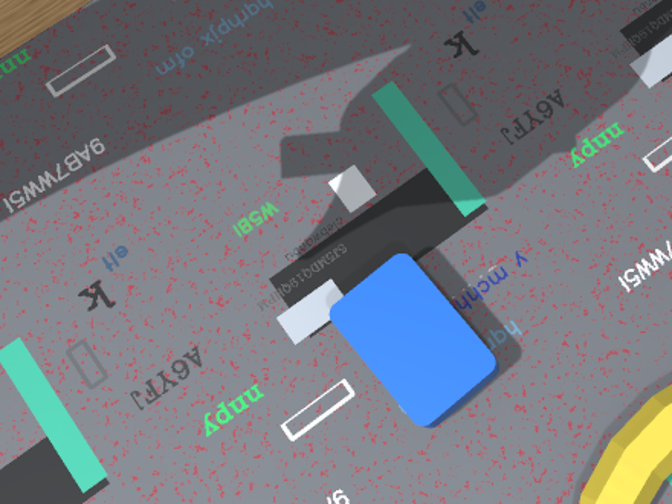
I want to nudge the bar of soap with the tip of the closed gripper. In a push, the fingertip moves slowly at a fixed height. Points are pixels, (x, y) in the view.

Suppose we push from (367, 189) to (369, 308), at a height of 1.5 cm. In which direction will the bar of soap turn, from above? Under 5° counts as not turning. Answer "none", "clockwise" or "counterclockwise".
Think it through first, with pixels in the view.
In the view, it goes mostly down.
The center of mass is at (415, 341).
The push's line passes left of the center of mass.
Pushing down, left of the center of mass, turns it counterclockwise.
Answer: counterclockwise
